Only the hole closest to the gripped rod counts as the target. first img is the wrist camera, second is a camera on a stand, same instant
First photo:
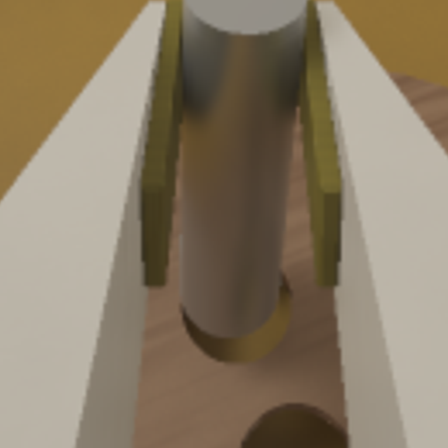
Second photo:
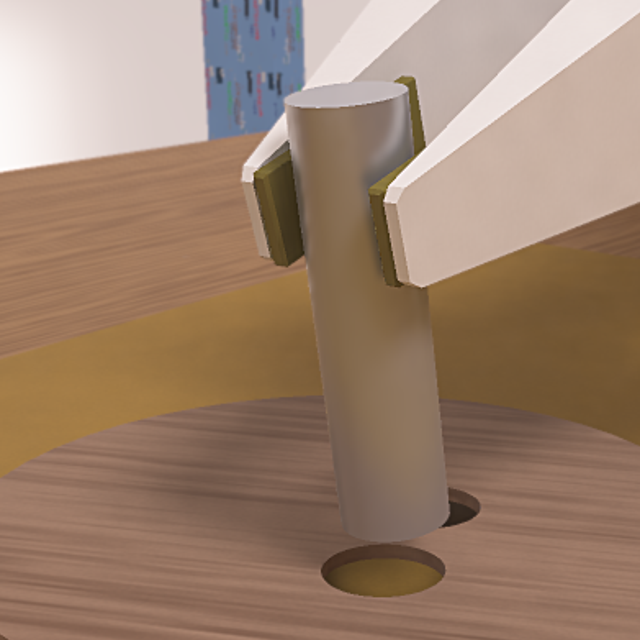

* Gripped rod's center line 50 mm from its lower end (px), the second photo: [354, 164]
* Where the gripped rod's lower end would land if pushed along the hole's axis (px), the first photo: [229, 311]
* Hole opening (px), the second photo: [383, 569]
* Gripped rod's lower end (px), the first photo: [229, 285]
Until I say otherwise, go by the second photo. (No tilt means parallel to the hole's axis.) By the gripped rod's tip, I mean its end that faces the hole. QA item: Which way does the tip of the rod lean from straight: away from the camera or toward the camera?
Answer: The tip leans 4° away from the camera.
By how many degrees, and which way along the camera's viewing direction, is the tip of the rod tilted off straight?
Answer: 4° away from the camera
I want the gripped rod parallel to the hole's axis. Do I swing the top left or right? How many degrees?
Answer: Right, 6 degrees
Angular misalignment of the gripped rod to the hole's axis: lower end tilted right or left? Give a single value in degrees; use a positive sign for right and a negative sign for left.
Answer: 6
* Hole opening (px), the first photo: [236, 301]
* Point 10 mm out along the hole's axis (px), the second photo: [382, 505]
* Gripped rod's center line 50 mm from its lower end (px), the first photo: [242, 41]
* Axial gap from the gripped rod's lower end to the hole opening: 8.1 mm
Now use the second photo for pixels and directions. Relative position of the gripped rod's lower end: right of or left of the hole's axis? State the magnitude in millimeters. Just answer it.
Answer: Right, 1.8 mm
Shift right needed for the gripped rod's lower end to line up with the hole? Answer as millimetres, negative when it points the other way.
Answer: -1.8
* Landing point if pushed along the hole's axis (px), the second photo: [395, 567]
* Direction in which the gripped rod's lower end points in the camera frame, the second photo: [0.08, 0.89, 0.45]
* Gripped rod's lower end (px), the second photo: [395, 516]
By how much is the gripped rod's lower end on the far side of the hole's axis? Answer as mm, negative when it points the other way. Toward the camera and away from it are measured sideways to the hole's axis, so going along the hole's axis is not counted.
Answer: 0.6
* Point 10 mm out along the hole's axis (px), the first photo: [236, 268]
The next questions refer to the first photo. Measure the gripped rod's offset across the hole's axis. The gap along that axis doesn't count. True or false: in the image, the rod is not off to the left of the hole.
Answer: False
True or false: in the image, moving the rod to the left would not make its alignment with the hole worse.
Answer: False
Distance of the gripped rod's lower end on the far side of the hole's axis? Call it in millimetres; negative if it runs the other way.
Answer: -1.5
